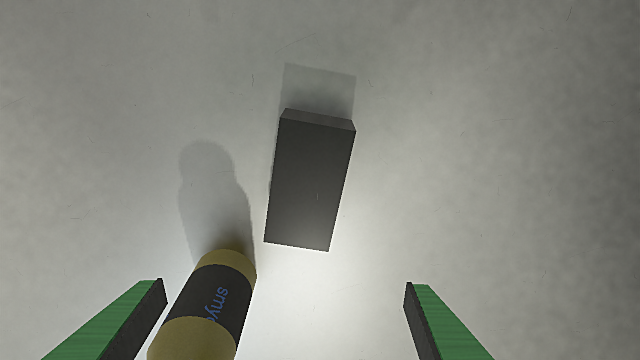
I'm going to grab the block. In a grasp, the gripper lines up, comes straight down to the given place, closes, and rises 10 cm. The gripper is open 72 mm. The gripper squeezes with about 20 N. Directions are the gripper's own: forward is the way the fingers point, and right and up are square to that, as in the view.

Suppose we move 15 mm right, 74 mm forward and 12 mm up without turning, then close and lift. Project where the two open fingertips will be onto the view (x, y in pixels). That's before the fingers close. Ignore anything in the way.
(257, 167) and (400, 170)

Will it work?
Yes.

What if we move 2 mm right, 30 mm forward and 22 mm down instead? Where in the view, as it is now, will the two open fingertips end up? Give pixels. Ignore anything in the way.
(213, 280) and (385, 282)

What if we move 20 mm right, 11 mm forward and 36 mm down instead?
(249, 345) and (440, 348)

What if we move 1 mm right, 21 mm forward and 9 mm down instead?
(197, 268) and (389, 271)

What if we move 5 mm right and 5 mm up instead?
(180, 277) and (423, 281)

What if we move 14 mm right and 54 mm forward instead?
(249, 208) and (406, 210)

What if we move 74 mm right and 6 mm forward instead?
(404, 280) and (629, 283)
